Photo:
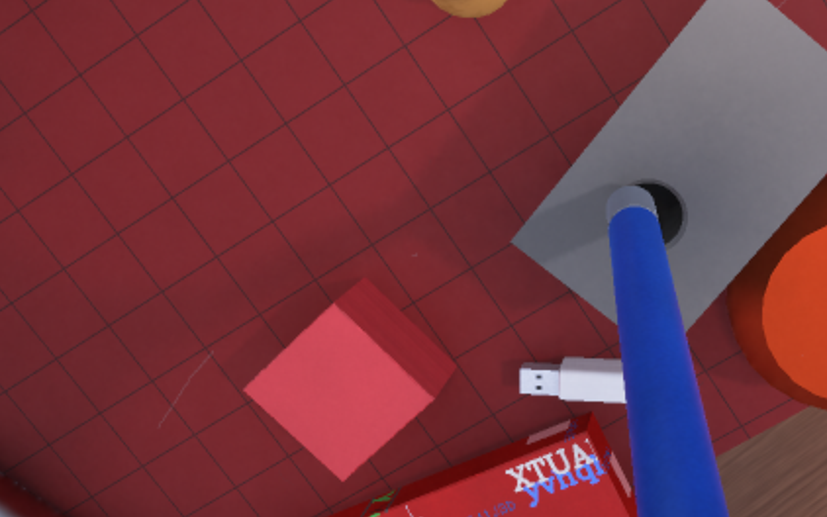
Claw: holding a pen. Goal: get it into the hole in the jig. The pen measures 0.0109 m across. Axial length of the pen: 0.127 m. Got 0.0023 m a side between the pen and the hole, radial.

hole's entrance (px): [648, 217]
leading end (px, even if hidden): [630, 206]
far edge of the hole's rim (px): [638, 247]
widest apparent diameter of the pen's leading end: 40 px
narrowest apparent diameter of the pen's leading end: 36 px
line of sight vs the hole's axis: 16°
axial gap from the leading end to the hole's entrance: 4 mm
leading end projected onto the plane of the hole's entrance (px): [631, 202]

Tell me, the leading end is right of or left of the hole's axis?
left

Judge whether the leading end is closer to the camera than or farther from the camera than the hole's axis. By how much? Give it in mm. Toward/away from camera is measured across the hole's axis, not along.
2 mm closer

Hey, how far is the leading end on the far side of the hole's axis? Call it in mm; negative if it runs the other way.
-2

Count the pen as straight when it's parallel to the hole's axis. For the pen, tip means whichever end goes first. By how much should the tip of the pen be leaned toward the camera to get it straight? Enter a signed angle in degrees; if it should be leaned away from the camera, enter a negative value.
-6°
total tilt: 13°
